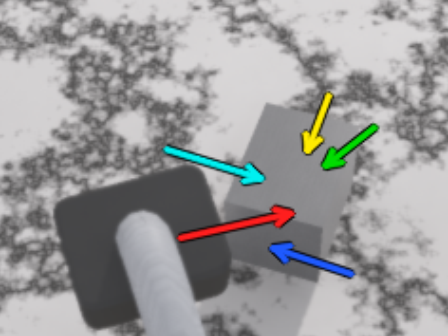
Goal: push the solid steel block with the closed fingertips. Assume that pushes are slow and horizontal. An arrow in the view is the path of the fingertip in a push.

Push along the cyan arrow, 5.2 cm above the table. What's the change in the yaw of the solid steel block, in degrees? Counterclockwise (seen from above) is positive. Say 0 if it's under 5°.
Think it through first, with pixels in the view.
The push goes from (166, 149) to (260, 178).
In the view, it goes mostly right.
The center of mass is at (291, 192). Projected to the push's height, it's at (293, 167).
The push's line passes below the center of mass.
Pushing right, below the center of mass, turns it counterclockwise.
Answer: 30
